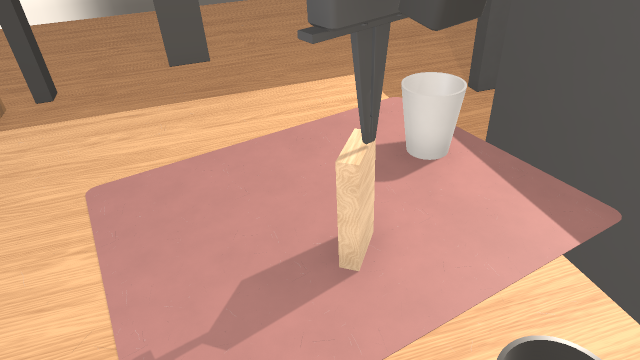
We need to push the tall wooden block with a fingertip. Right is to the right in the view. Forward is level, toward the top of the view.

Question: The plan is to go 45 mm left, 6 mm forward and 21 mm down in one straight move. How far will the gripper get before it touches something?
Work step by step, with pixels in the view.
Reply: Path of the gripper's tip: (368, 141) to (317, 160)
Height above the table: 125 mm to 104 mm
After 10 mm, a finger hits the tall wooden block at (359, 146).
Answer: About 10 mm
